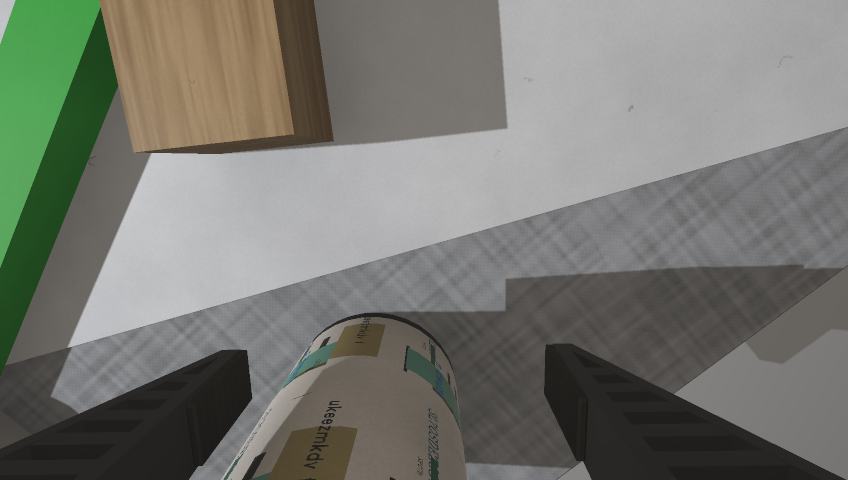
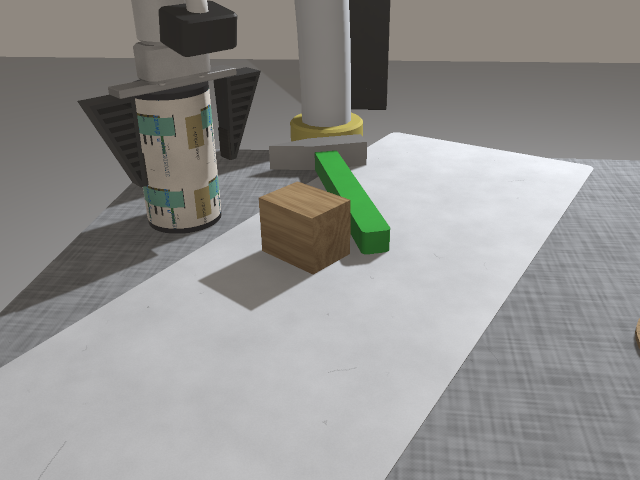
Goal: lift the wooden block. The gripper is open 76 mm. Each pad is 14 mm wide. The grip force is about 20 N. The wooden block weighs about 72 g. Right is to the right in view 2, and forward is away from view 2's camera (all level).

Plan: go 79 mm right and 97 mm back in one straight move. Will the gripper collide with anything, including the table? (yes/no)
no
